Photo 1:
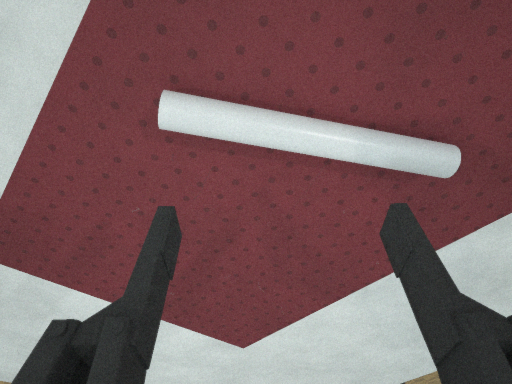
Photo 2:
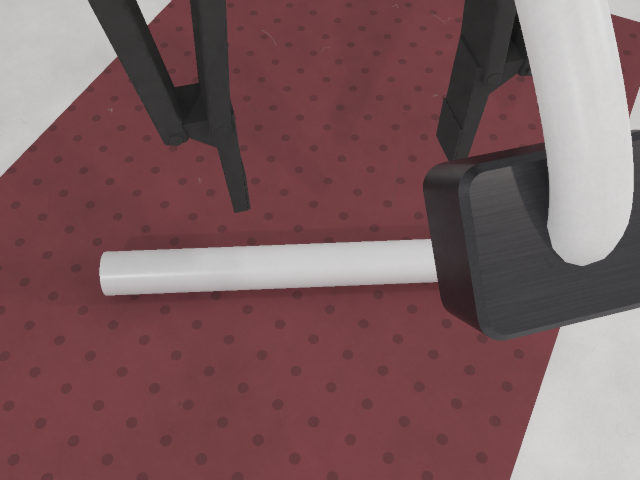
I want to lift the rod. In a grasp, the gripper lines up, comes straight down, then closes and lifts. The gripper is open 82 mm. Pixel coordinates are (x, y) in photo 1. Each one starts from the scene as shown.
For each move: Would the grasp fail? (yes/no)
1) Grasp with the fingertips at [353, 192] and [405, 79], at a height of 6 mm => no
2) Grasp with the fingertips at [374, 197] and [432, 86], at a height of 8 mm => no
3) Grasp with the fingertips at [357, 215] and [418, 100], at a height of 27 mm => yes
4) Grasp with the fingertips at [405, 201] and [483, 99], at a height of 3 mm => no
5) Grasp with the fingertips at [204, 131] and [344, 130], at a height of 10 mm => yes
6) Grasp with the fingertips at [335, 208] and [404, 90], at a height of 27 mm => yes
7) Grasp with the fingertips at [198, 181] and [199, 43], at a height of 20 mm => yes
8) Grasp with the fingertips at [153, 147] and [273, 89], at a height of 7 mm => no
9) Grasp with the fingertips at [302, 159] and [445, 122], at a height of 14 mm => yes
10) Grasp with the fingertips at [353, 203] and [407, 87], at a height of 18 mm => yes
